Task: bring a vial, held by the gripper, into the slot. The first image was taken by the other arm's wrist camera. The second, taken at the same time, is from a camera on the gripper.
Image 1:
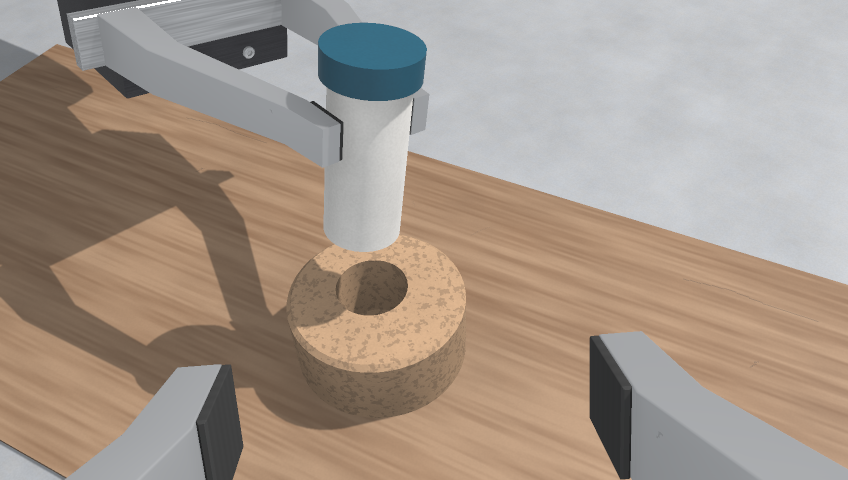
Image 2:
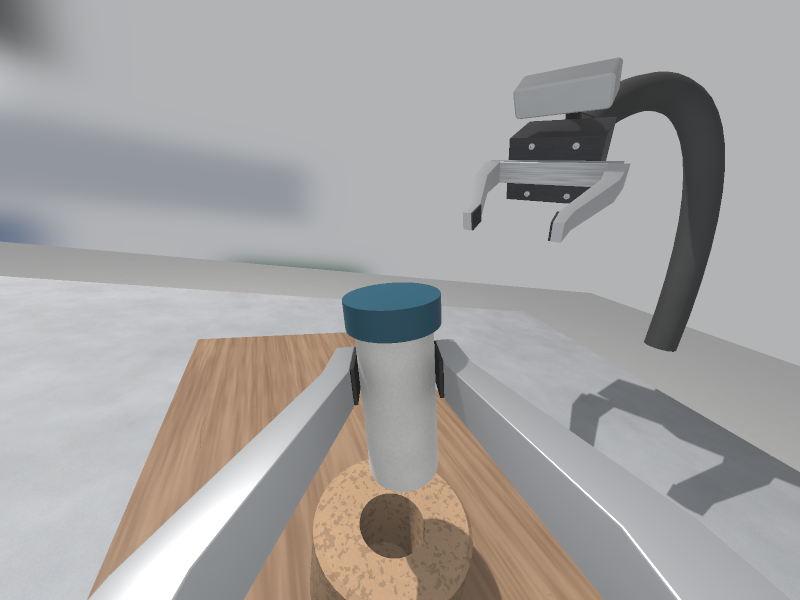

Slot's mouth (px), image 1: [371, 286]
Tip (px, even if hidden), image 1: [361, 229]
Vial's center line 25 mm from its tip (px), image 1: [365, 169]
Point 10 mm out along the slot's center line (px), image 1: [369, 269]
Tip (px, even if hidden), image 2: [404, 463]
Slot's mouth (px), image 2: [392, 522]
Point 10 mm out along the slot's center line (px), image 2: [395, 504]
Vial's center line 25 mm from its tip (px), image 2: [399, 409]
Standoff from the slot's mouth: 31.2 mm
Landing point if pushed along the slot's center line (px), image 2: [394, 523]
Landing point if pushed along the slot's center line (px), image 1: [369, 287]
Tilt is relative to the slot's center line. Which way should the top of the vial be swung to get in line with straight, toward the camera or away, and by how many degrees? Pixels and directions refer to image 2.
Away from the camera, 3°
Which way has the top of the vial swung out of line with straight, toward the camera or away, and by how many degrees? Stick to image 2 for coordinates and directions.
Toward the camera, 3°
